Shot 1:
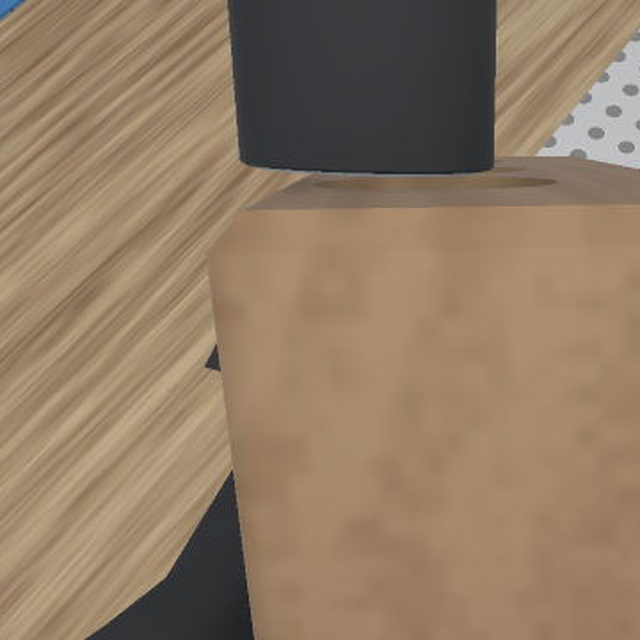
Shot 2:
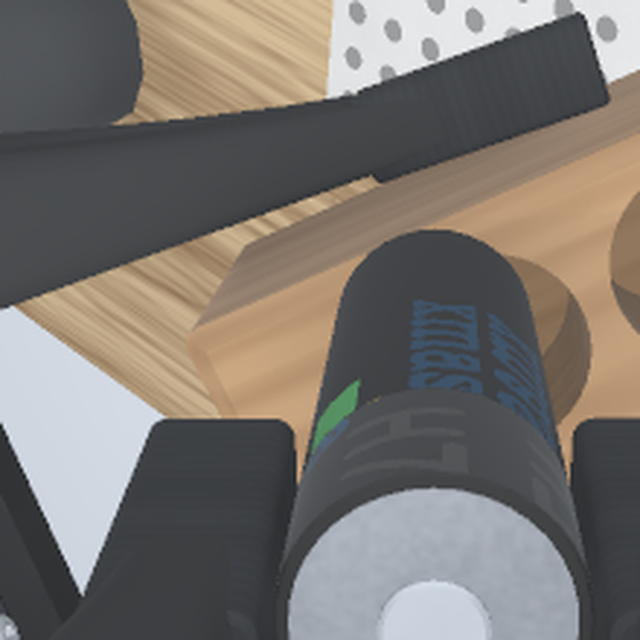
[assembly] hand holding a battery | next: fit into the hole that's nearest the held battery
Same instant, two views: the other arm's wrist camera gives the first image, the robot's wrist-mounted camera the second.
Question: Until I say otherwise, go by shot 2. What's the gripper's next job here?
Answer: Tilt the battery's tail end 2.3° toward the top of the picture, pivoting on its tip. Shift the battery 5.4 mm to the right and 3.1 mm toward the bottom of the picture. Then push it straight in.
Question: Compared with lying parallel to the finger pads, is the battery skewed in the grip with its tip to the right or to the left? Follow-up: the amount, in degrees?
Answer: 0.1° right
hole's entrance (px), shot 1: (436, 182)
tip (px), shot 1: (369, 168)
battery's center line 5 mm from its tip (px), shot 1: (367, 94)
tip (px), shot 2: (434, 325)
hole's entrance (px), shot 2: (491, 354)
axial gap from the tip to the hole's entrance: 1.2 mm
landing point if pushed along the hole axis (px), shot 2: (434, 322)
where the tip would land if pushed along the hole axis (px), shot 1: (370, 186)
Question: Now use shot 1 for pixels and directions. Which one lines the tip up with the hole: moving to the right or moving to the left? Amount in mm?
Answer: 5.0 mm right
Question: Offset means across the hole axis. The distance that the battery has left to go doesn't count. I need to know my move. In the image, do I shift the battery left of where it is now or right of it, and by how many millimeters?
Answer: Right of it, 5.0 mm
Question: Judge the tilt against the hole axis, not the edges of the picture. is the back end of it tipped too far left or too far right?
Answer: right
